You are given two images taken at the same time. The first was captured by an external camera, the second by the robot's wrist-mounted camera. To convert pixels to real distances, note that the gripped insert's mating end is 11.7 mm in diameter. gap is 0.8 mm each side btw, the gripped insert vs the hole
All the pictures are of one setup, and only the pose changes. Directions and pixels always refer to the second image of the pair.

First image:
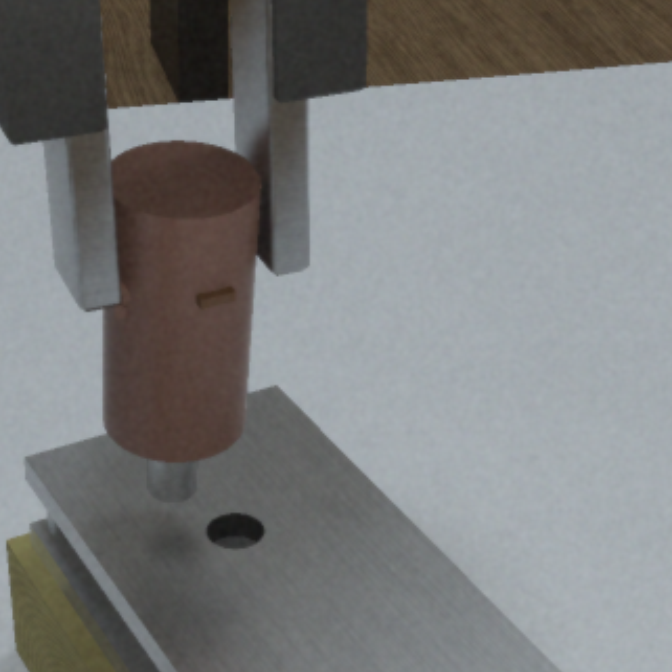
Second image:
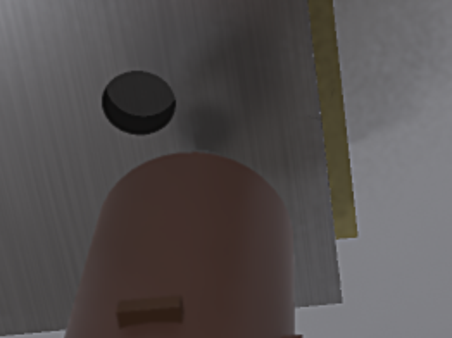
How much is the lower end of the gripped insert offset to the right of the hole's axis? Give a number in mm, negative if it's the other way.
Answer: 12.9

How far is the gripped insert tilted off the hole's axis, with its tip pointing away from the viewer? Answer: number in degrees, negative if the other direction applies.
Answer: 4
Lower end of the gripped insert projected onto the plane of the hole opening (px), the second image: [204, 152]

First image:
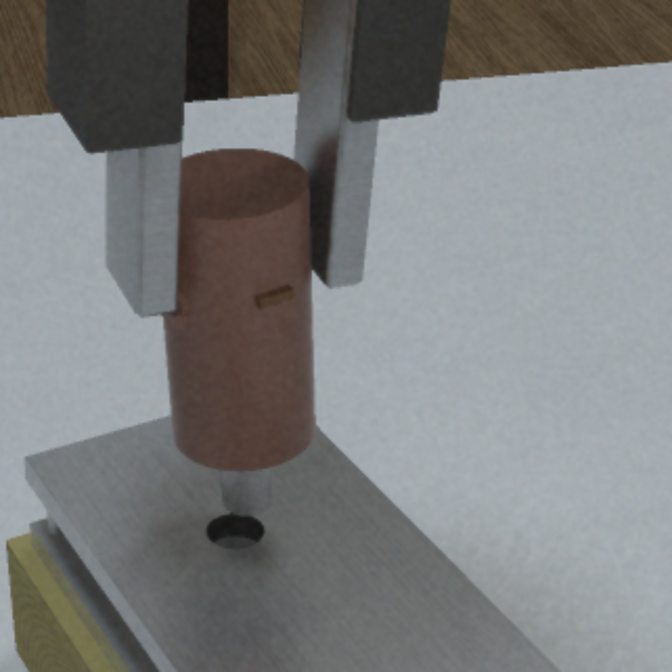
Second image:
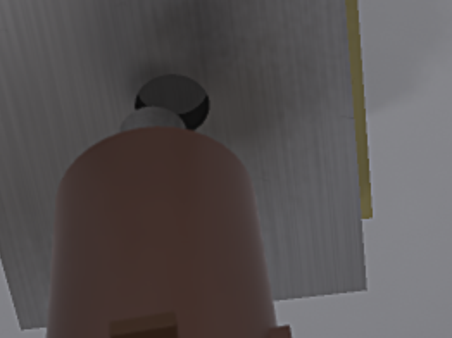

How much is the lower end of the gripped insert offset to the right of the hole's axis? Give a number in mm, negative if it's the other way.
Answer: -3.4

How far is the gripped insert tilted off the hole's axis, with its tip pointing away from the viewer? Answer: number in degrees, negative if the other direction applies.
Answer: 0
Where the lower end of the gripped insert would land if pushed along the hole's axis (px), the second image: [153, 110]

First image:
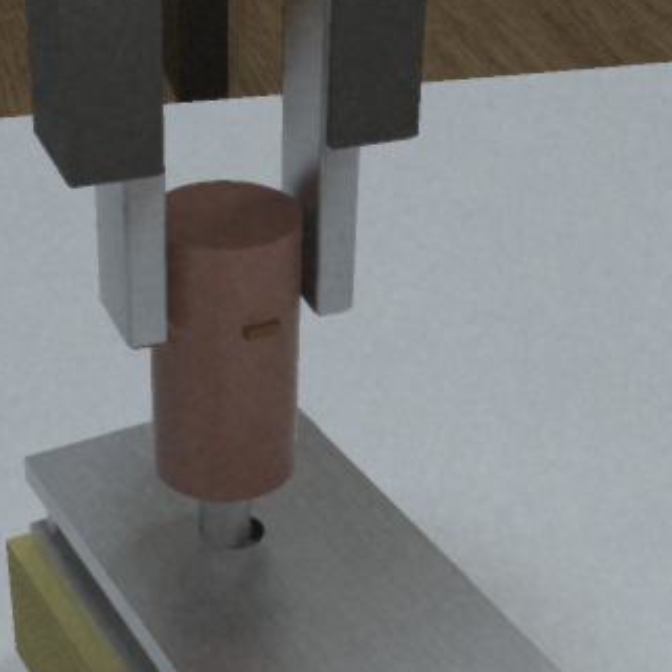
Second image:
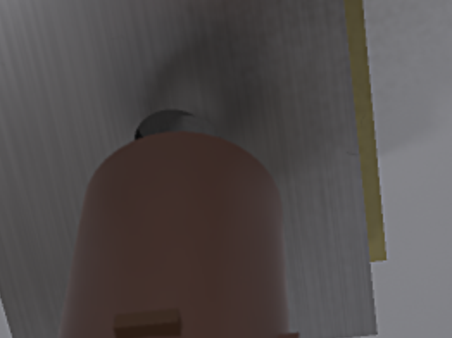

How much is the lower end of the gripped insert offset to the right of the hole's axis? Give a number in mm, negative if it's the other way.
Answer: 2.6

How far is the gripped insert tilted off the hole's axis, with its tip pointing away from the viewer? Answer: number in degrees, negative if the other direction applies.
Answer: -1
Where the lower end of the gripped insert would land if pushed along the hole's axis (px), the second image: [187, 141]

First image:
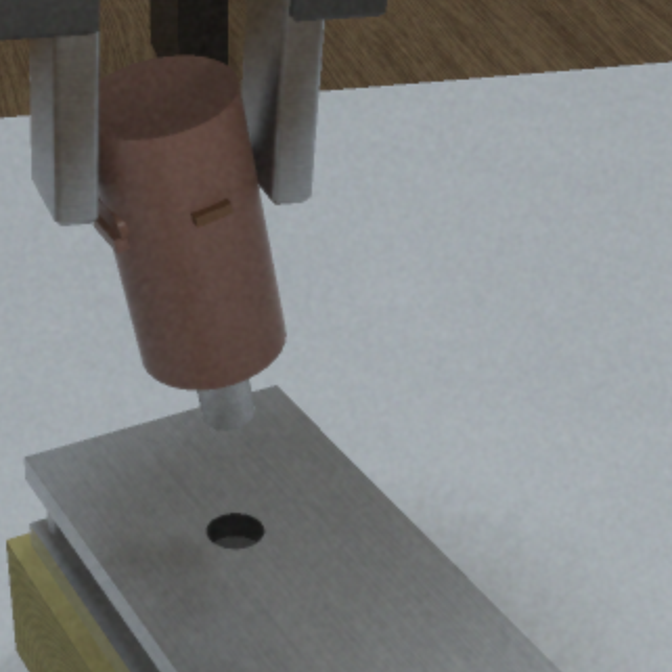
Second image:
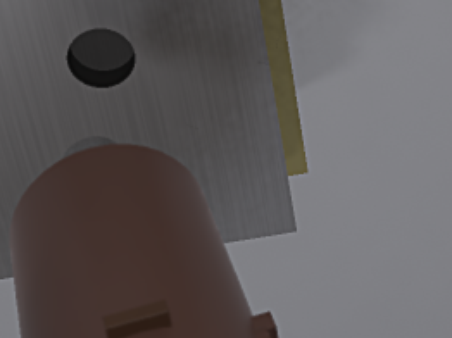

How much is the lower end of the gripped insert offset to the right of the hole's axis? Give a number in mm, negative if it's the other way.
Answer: 0.4

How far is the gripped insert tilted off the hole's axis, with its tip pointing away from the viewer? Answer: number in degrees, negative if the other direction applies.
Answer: 4
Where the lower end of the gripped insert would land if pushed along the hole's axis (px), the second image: [101, 79]

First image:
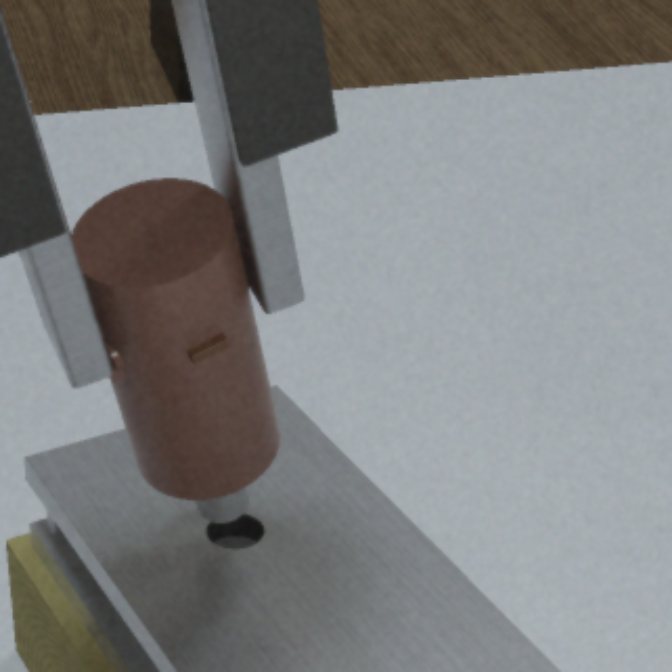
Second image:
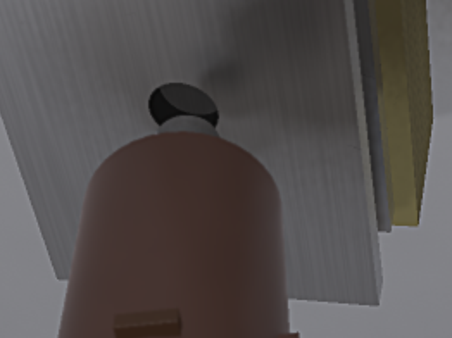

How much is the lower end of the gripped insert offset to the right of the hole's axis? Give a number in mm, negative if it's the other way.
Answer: 2.7

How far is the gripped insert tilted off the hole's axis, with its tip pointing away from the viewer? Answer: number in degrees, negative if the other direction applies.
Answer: 12
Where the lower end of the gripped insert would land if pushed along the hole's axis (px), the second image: [201, 104]

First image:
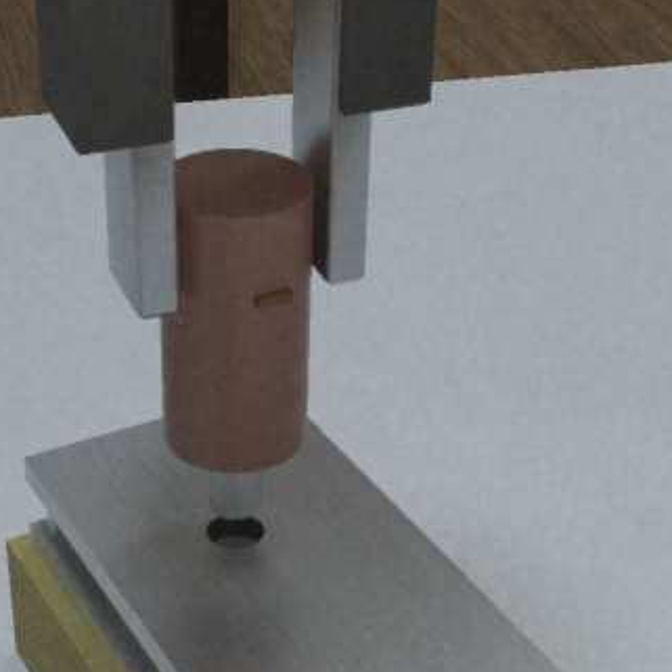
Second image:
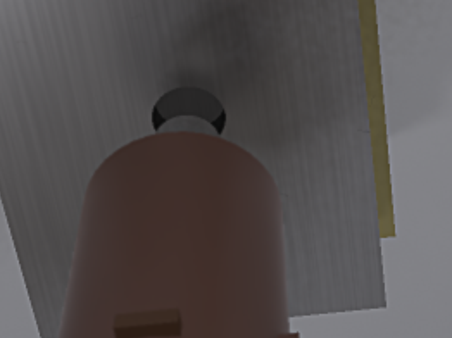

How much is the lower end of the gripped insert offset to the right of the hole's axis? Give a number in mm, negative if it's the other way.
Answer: 0.0

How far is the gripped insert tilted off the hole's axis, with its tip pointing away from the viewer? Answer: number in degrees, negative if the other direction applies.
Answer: 0
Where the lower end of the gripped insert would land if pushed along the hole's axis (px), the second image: [188, 118]
